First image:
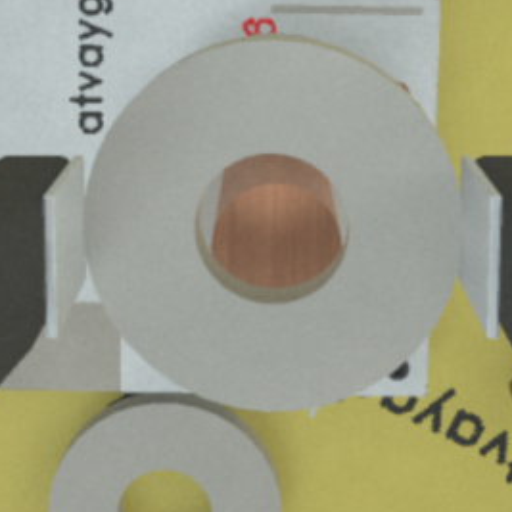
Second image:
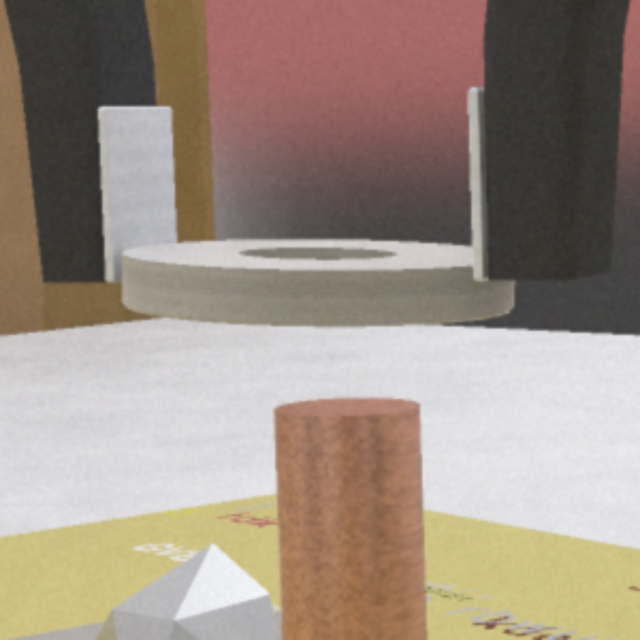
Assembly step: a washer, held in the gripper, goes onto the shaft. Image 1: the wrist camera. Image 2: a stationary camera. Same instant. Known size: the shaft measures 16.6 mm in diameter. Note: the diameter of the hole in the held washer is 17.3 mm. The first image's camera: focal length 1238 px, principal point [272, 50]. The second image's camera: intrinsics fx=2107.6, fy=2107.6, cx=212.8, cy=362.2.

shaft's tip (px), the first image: [276, 247]
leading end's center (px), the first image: [274, 216]
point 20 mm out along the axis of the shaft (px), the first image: [277, 298]
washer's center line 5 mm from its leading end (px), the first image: [271, 227]
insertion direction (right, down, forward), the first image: [0.00, -0.12, 0.99]
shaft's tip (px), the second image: [346, 406]
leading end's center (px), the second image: [317, 305]
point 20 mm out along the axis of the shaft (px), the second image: [340, 229]
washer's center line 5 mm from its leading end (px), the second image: [317, 259]
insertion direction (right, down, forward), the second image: [0.04, 0.99, 0.10]
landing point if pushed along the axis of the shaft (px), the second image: [321, 415]
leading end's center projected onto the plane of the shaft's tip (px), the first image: [274, 191]
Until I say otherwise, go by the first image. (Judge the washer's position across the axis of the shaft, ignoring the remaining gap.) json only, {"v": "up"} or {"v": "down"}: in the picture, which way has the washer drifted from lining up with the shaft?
{"v": "up"}
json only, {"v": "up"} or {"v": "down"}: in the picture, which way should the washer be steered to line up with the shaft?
{"v": "down"}
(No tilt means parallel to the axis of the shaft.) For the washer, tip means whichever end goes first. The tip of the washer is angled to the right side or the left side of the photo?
It is angled to the right side.
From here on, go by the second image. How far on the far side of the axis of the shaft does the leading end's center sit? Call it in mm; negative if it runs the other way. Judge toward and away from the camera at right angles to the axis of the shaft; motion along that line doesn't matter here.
-7
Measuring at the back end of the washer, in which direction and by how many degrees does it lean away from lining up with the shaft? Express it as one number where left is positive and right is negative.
-3°
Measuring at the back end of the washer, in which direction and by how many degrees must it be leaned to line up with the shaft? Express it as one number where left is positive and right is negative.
+3°
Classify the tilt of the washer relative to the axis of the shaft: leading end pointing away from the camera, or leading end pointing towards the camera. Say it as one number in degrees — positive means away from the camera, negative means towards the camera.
1
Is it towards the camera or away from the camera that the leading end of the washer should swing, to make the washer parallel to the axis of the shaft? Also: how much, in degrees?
towards, 1 deg
